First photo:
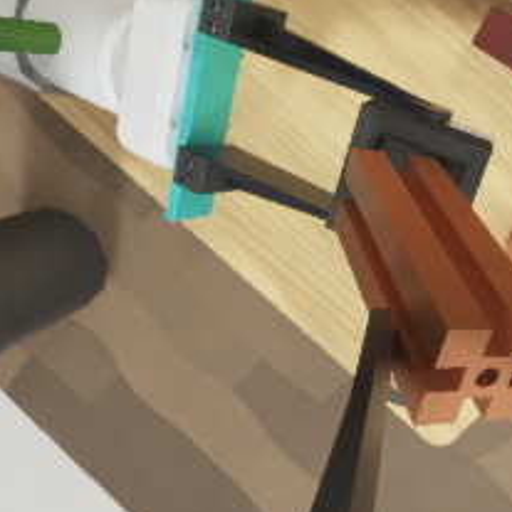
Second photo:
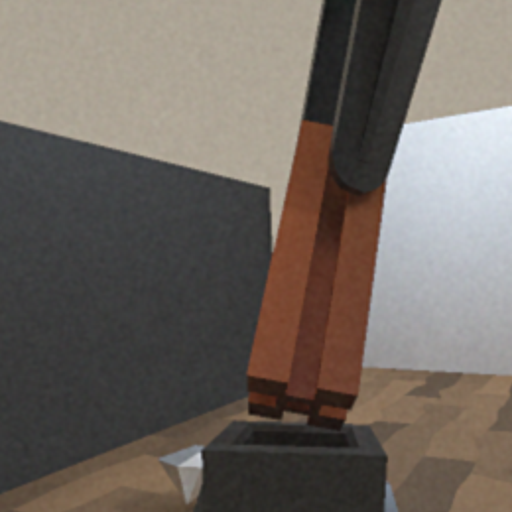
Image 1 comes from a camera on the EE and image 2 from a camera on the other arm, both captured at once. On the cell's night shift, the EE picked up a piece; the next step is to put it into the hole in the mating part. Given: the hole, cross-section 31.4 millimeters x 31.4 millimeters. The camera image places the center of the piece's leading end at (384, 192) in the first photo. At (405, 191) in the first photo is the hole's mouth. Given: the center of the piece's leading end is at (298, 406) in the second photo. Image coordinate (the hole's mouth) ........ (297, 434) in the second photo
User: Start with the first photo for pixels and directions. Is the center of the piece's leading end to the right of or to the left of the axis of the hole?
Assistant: left
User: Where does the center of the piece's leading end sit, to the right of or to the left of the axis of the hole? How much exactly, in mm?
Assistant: 6 mm left
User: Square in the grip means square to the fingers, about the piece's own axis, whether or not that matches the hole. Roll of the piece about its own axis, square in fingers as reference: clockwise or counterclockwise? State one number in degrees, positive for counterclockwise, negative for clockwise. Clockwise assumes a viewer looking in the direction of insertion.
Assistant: -19
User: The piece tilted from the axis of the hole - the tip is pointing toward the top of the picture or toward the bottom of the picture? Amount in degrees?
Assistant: 16° up
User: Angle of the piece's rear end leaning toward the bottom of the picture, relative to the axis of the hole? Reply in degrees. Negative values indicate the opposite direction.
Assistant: 16
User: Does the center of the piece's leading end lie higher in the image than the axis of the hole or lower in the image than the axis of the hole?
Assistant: higher
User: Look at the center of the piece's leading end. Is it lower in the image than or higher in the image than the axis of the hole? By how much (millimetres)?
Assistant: 2 mm higher
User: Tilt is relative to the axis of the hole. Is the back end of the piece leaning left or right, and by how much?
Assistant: Right, 25°
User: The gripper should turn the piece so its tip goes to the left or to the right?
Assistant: So the tip goes to the right.
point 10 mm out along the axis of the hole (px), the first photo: (401, 197)
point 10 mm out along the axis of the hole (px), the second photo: (298, 402)
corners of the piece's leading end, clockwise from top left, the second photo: (246, 375), (358, 395), (340, 431), (248, 414)
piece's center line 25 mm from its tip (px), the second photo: (311, 331)
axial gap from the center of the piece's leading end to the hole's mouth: 10 mm
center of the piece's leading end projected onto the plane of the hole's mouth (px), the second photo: (297, 438)
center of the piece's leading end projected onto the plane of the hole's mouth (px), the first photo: (389, 185)
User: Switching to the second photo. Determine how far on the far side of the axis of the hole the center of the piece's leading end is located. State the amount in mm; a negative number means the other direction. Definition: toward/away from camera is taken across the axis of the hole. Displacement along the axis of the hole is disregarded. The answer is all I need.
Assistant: -6
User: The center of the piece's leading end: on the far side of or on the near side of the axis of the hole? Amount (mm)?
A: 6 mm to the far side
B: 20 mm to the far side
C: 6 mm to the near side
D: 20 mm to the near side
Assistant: C
